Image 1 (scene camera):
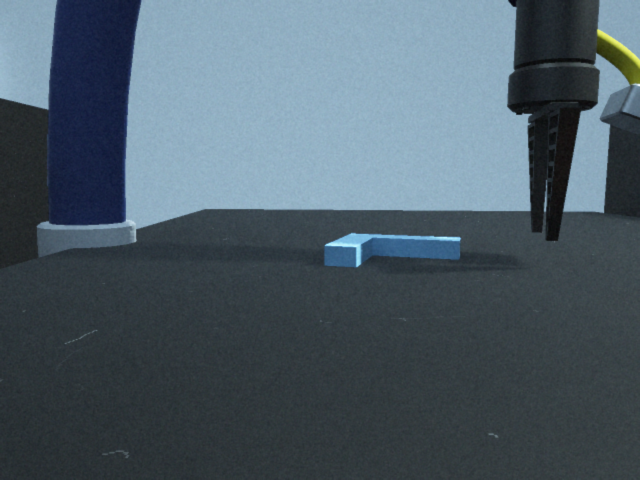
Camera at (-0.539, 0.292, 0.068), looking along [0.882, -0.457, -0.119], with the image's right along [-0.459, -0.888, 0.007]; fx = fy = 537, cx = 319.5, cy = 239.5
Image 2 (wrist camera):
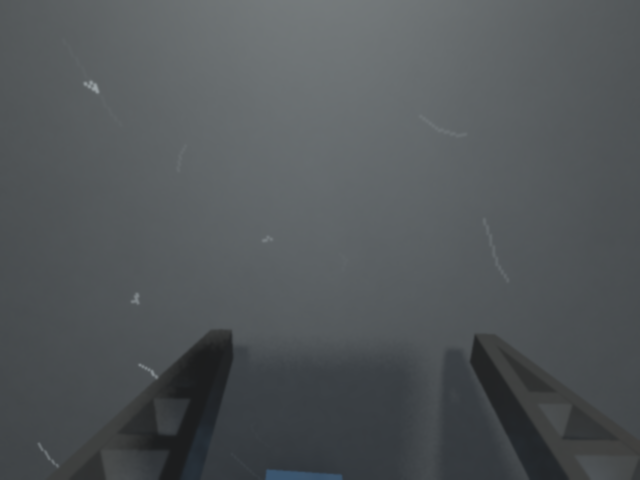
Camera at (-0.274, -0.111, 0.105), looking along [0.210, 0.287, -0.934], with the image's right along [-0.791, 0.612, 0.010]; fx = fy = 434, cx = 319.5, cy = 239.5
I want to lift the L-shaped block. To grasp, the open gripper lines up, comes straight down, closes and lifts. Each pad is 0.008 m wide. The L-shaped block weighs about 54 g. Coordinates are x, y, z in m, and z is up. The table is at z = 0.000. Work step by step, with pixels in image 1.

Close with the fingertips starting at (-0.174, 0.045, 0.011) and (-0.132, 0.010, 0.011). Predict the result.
Open fingertips: (382, 244) and (388, 237)
Their height above the table: 0.011 m
Way in: clear.
The fingers overlap it by 0.004 m from their tips.
Width at the pads: 0.024 m
Once gripped, the pads press on it head-on.
Weight: about 54 g
Center of mass: (382, 247), 0.017 m horizontally from the middle of where it's gripped
The pads can hold that.
Answer: It's held firmly, and lifts cleanly.
